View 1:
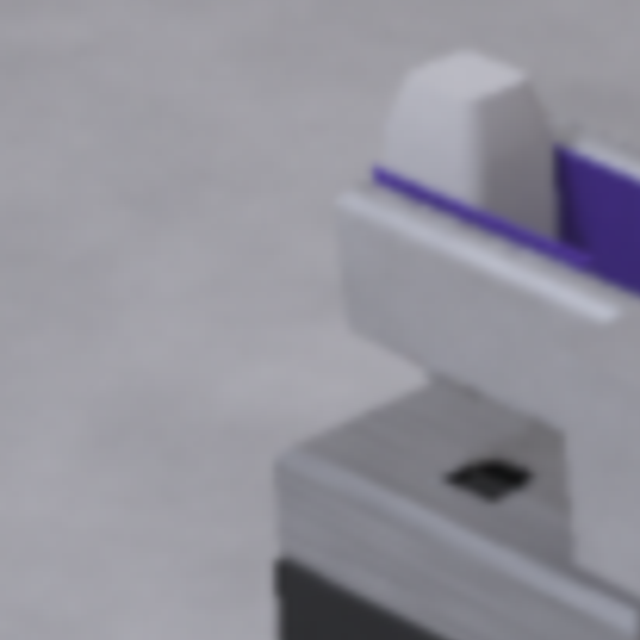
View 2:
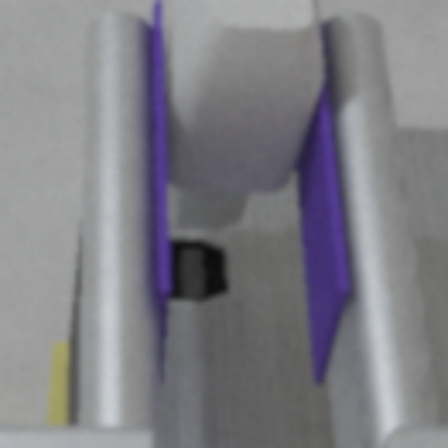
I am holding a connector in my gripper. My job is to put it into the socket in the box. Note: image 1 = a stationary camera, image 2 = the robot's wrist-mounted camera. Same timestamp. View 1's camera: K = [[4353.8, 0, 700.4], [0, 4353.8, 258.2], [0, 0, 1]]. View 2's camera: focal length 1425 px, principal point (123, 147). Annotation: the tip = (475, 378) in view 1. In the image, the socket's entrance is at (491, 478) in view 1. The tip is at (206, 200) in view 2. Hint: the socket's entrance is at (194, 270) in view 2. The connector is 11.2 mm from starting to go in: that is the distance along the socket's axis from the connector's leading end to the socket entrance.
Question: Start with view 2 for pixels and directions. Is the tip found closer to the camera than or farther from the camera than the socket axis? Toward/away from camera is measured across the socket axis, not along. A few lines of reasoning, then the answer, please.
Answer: View 2: tip at (206, 200), socket at (194, 270)
View 1: tip at (475, 378), socket at (491, 478)
Let g be the gap along the axis, d the offset away from view 2's camera, and s the offset to the right in view 2
s ≈ -0.4 mm
In view 2 it looks 7.7 mm out along the axis: 0.53 g + 0.85 d = 7.7
In view 1 it looks 10.6 mm out along the axis: 0.88 g + 0.42 d + 0.23 s = 10.6
Solving: g = 11.1 mm, d = 2.1 mm
So: farther
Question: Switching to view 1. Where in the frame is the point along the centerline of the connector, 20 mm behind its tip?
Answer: (470, 207)
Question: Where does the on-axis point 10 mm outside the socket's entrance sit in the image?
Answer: (488, 395)
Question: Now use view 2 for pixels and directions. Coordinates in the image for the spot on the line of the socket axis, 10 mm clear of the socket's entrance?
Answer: (205, 222)
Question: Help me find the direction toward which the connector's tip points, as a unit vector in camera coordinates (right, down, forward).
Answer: [-0.09, 0.58, 0.81]
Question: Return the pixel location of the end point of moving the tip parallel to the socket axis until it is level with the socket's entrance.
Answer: (194, 254)
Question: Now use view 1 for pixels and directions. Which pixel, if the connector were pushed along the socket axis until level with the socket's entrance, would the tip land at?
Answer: (478, 472)
